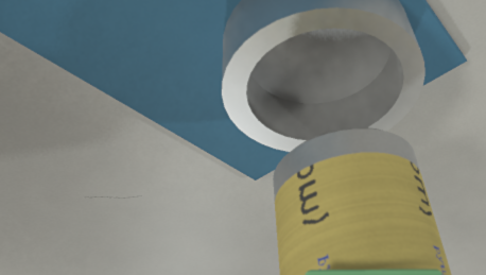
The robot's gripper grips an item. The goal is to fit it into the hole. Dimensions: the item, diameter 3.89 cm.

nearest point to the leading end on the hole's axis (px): (335, 132)

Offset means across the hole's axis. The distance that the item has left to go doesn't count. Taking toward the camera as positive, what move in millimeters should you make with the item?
15 mm

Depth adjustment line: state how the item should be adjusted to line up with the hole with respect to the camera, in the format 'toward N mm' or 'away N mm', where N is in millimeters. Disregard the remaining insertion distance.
toward 15 mm
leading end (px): (344, 166)
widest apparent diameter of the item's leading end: 128 px
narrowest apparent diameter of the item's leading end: 68 px
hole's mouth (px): (327, 90)

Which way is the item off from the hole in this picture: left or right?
right

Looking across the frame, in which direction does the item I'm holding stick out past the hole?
To the right.

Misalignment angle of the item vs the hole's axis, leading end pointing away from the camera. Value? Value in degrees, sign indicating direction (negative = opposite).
-3

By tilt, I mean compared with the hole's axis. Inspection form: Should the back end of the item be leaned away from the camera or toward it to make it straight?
The back end should be leaned 3° toward the camera.
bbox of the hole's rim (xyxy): [246, 28, 403, 140]
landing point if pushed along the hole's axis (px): (336, 125)
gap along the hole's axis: 1.5 cm
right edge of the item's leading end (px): (406, 153)
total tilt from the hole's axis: 3°
